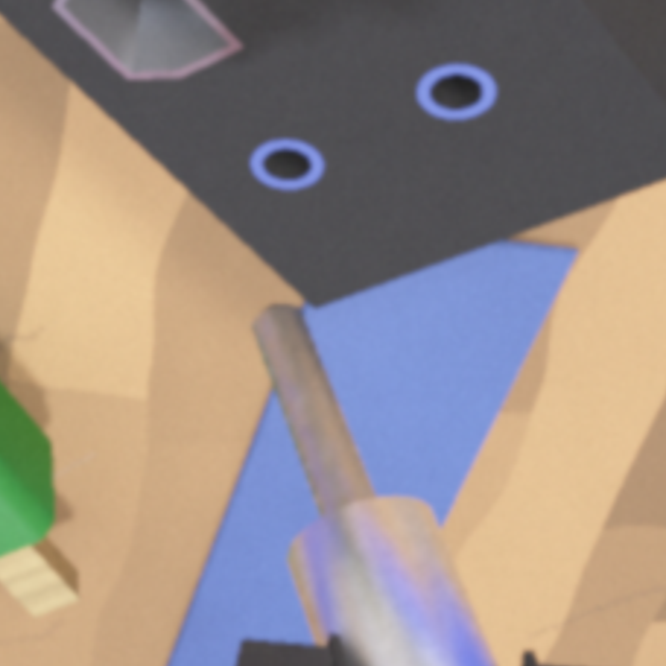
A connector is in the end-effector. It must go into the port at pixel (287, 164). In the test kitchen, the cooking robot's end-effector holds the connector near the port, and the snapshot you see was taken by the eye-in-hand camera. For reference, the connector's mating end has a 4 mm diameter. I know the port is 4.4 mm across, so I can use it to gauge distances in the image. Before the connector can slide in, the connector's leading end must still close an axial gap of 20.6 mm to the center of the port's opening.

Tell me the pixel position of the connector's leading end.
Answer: (274, 314)
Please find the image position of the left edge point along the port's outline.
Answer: (261, 163)
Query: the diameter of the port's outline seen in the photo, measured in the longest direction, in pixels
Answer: 51 px
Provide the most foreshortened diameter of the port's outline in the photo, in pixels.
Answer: 34 px
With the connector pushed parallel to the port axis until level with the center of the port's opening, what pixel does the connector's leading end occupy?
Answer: (281, 114)
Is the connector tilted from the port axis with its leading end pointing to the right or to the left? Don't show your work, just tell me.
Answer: Left
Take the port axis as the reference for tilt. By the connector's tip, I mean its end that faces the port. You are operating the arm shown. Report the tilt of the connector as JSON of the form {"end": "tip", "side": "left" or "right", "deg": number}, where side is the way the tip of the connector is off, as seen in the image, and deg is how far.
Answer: {"end": "tip", "side": "left", "deg": 20}
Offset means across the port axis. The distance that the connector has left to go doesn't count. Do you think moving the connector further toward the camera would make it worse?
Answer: Yes
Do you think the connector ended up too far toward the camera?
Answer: Yes
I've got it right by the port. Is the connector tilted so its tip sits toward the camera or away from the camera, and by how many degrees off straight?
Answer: Tip toward the camera, 2°
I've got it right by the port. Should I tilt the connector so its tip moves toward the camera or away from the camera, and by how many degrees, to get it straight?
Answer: Tip away from the camera, 2°
